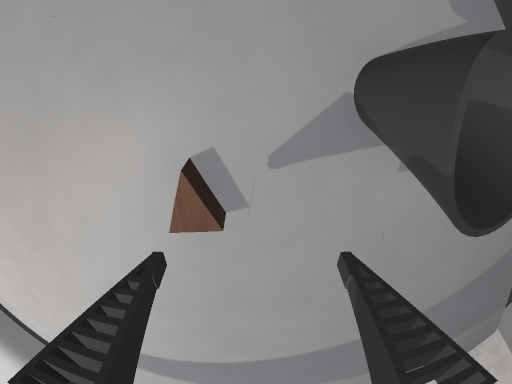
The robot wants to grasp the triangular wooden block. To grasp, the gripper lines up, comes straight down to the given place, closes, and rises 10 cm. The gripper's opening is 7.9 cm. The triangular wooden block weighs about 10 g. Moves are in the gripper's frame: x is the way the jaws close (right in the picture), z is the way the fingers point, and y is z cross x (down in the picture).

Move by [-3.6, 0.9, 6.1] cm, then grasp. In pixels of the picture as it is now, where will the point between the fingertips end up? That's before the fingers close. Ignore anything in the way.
[198, 205]

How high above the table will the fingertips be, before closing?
0.6 cm

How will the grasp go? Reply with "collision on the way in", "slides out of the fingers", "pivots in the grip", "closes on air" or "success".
success
